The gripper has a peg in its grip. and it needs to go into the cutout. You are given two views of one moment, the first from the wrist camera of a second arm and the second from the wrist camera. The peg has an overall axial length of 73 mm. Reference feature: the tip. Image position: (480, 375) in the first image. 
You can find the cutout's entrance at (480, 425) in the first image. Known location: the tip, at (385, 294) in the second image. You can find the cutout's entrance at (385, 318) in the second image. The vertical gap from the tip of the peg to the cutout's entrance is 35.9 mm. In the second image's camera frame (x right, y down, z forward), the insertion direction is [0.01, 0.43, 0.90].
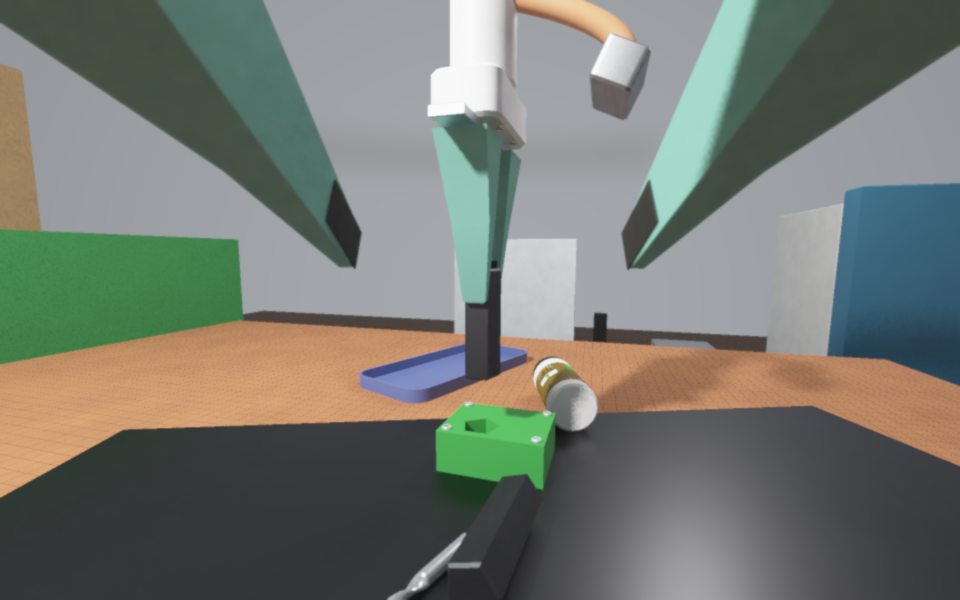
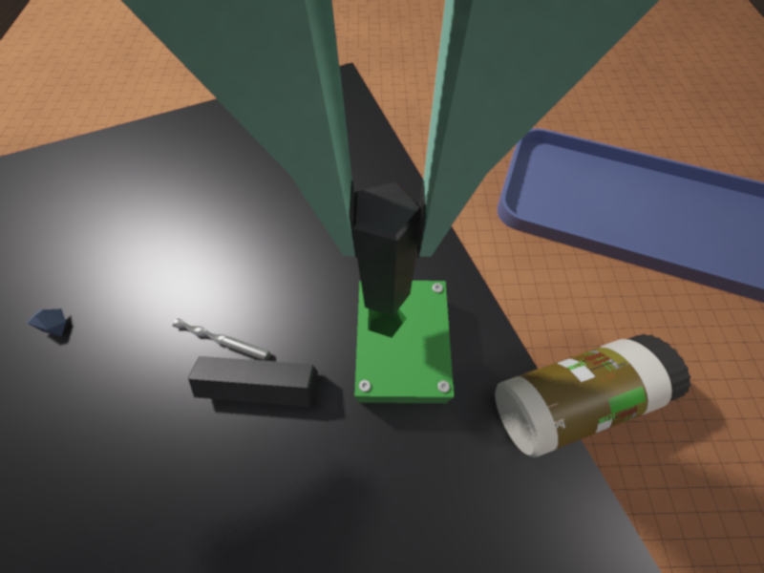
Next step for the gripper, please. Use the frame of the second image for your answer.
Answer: It's lined up and straight, so push it straight in.
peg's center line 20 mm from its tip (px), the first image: (481, 347)
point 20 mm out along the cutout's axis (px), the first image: (480, 398)
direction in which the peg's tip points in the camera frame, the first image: [-0.01, 0.99, 0.12]
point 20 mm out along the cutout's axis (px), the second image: (385, 306)
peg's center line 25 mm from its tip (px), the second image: (385, 273)
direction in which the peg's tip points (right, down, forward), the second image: [0.01, 0.43, 0.90]
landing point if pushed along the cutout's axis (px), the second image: (385, 318)
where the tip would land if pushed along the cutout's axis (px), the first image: (480, 425)
